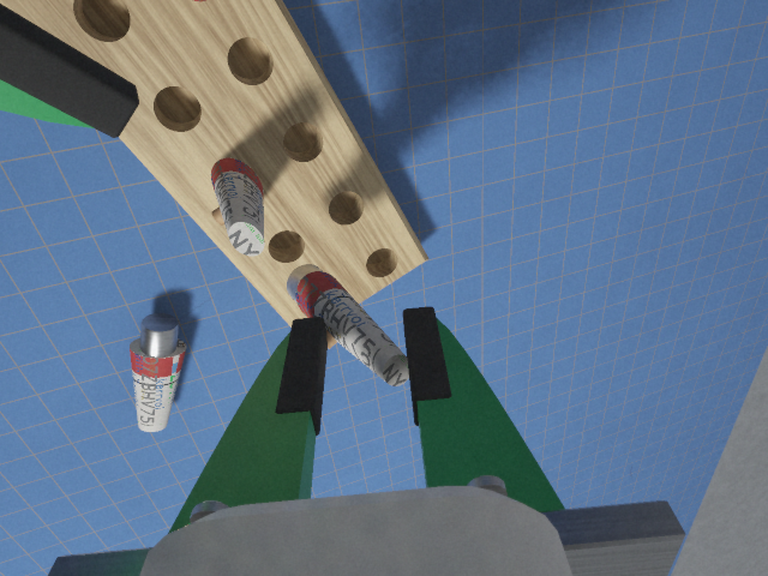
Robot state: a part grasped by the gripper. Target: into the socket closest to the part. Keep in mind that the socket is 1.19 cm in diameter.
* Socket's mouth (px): (286, 247)
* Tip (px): (304, 281)
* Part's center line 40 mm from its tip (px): (379, 352)
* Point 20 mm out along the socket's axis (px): (295, 277)
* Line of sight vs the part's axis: 37°
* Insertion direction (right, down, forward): [-0.31, -0.50, 0.81]
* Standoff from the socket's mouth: 24 mm
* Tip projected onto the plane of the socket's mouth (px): (292, 245)
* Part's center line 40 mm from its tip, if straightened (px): (333, 370)
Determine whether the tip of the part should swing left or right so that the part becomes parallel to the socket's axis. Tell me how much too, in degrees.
Right, 16°
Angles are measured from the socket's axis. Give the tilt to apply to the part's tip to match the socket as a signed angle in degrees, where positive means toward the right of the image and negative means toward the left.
+16°
